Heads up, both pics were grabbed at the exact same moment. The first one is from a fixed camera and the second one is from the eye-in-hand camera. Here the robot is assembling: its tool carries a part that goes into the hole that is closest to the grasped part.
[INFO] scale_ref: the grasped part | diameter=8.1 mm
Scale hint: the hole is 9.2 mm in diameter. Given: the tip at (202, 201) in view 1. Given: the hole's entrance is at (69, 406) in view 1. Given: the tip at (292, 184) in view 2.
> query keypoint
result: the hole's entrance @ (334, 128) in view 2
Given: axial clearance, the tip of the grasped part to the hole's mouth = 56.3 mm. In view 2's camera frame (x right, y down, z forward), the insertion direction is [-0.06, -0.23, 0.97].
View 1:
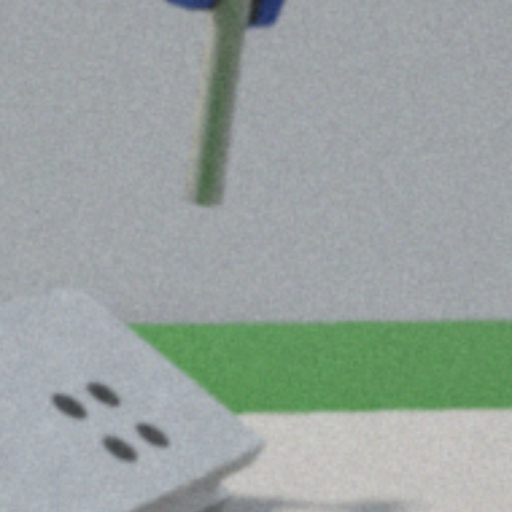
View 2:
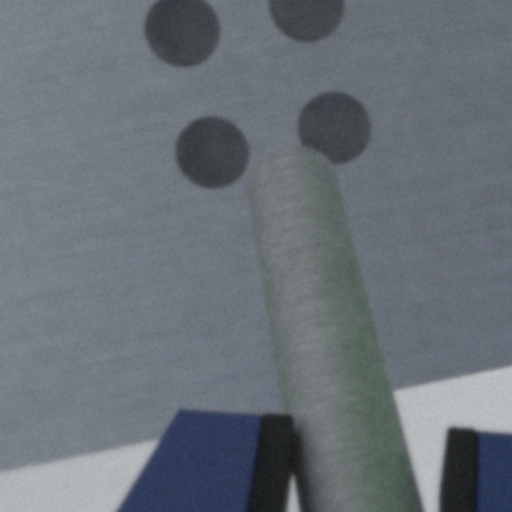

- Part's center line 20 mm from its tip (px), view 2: (319, 314)
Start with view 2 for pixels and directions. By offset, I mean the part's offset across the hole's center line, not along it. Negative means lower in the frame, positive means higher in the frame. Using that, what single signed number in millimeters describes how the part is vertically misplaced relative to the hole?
+2.5 mm
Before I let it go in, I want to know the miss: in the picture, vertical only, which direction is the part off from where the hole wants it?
Up
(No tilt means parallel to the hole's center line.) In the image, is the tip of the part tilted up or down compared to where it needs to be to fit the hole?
up
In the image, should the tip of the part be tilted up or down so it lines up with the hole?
down
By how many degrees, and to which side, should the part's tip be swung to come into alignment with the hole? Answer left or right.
9.5 degrees, right
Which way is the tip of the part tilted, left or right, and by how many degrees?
Left, 9.5 degrees
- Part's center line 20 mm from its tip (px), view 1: (216, 100)
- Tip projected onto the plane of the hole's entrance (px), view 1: (78, 413)
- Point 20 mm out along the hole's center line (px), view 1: (110, 335)
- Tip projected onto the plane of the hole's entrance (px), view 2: (327, 108)
